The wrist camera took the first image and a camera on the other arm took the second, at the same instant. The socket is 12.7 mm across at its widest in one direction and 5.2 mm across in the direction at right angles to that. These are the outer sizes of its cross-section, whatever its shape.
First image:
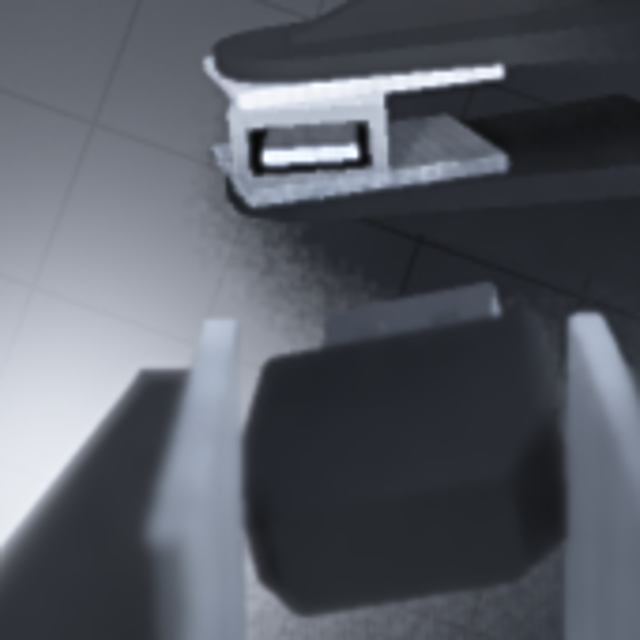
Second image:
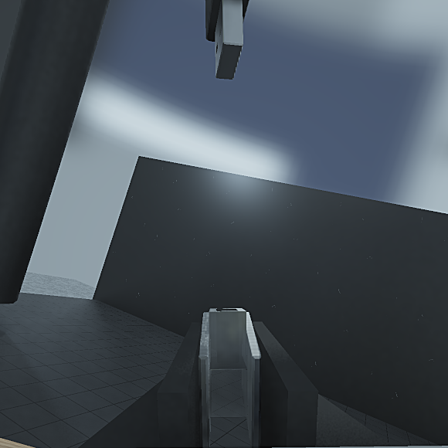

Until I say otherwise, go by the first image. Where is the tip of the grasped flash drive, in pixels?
[416, 325]
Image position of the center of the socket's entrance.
[309, 148]
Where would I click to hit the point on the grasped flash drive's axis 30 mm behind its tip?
[401, 517]
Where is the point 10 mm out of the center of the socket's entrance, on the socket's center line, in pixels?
[307, 173]
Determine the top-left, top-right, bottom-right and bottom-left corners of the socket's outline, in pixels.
[245, 128], [369, 119], [372, 168], [250, 176]
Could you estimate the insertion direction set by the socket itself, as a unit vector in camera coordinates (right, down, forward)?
[-0.01, -0.25, 0.97]
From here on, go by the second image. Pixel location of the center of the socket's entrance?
[226, 309]
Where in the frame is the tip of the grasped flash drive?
[228, 63]
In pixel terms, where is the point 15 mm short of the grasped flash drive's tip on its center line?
[227, 3]
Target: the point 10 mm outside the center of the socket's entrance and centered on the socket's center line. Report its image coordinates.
[226, 269]
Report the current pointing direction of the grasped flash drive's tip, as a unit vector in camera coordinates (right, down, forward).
[0.02, 0.99, -0.10]
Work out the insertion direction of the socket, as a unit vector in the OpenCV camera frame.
[0.01, 1.00, -0.04]
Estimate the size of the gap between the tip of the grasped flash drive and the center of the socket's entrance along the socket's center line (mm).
57.4 mm
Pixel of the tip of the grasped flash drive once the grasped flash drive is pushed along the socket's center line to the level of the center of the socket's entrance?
[232, 311]
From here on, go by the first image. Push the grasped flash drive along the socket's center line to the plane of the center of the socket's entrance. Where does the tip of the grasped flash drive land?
[396, 133]
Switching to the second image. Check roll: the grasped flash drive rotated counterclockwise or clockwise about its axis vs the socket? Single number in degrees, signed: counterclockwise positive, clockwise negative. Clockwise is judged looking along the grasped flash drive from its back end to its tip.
8
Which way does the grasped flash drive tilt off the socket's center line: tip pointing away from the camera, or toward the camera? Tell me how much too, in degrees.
Toward, 4°
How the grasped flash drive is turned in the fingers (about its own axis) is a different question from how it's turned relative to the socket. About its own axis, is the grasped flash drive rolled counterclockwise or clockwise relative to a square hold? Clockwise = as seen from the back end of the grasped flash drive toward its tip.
Counterclockwise
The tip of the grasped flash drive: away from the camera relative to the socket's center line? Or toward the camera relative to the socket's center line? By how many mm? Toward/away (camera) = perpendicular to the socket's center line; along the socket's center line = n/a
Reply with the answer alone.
Toward, 9.0 mm
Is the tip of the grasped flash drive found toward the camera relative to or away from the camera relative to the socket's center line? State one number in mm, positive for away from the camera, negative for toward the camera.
-9.0
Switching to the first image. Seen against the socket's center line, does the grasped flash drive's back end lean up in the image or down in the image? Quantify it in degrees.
0°
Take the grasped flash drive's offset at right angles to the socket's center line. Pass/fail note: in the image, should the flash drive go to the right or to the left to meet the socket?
To the left
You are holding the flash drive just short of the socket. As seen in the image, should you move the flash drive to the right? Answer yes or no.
No
